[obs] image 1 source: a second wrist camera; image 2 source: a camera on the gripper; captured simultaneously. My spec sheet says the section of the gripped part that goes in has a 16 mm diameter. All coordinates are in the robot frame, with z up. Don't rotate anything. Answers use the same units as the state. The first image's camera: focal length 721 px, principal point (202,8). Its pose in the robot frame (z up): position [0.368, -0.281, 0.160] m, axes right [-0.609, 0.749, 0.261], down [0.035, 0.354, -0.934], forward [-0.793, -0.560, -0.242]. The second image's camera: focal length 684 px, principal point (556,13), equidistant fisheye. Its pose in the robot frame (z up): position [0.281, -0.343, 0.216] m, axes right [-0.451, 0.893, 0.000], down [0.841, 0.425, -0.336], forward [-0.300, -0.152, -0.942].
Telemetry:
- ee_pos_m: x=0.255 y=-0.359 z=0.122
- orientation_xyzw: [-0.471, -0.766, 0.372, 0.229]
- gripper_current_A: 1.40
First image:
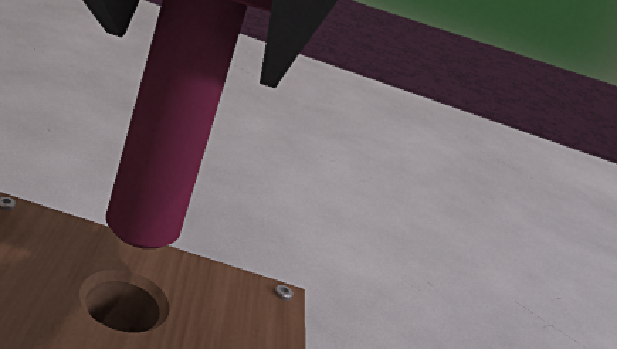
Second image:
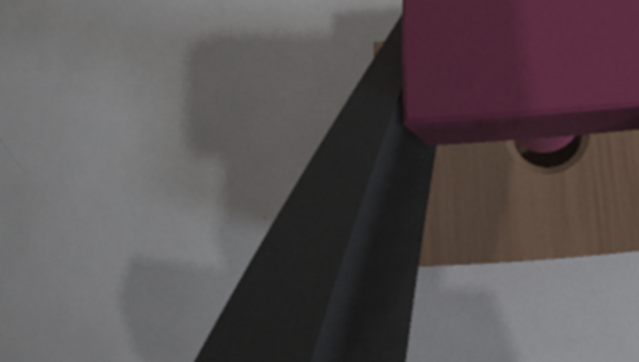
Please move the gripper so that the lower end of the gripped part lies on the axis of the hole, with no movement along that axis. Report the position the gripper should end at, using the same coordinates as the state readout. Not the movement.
x=0.255 y=-0.358 z=0.122
